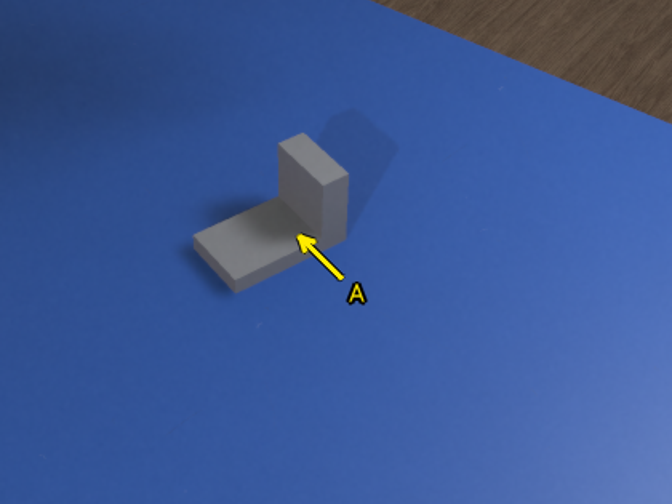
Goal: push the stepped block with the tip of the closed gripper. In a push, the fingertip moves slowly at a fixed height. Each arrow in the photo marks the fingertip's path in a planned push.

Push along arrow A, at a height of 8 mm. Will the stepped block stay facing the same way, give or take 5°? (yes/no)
yes
